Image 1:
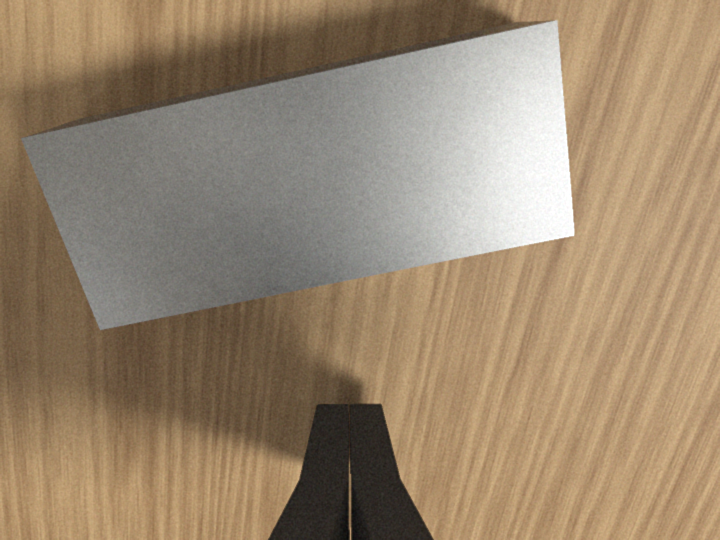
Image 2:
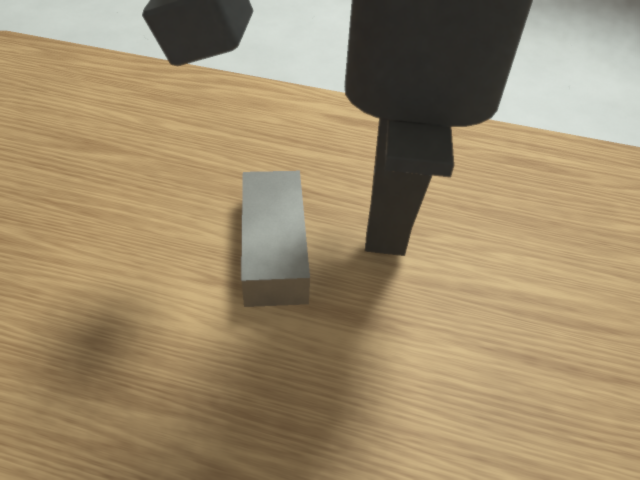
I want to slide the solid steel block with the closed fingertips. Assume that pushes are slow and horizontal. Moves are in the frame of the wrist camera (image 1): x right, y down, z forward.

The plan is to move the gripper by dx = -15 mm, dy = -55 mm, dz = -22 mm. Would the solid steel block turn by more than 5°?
Yes

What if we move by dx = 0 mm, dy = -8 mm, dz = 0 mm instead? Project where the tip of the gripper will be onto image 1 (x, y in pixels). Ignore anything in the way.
[349, 408]

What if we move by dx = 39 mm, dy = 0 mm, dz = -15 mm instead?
[559, 471]
